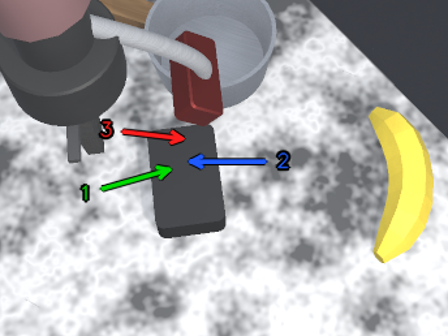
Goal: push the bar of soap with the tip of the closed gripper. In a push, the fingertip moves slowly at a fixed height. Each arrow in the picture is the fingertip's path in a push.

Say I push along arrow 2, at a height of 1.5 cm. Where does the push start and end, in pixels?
From [264, 161] to [191, 161]

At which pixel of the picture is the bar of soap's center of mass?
[186, 180]

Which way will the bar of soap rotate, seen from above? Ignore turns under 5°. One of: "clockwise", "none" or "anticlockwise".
anticlockwise
